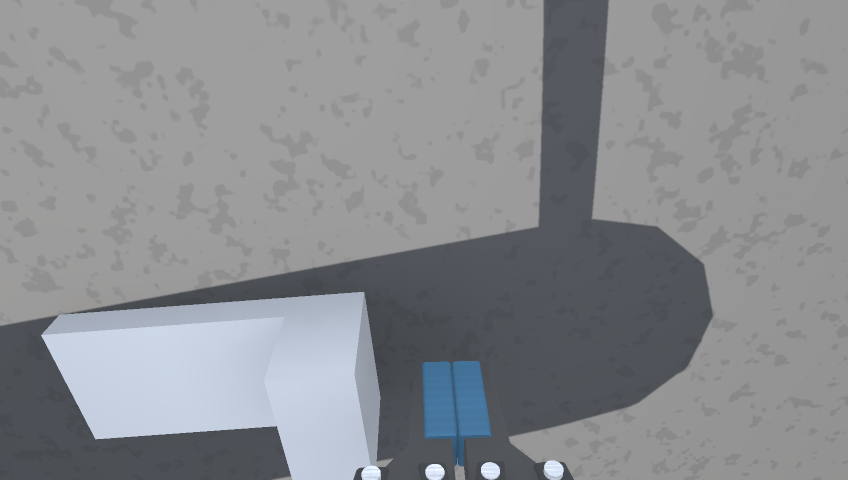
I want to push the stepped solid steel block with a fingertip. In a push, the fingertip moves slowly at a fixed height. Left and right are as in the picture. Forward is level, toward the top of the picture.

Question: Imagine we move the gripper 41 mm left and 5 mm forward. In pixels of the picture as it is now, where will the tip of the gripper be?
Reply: [315, 366]

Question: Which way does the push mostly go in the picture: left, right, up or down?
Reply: left

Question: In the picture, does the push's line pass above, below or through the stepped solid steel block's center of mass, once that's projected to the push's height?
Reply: Above it

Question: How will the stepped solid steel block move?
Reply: It slides, and turns counterclockwise by about 5° (seen from above).

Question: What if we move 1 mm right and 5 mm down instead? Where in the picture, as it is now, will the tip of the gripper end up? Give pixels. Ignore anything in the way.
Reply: [453, 364]
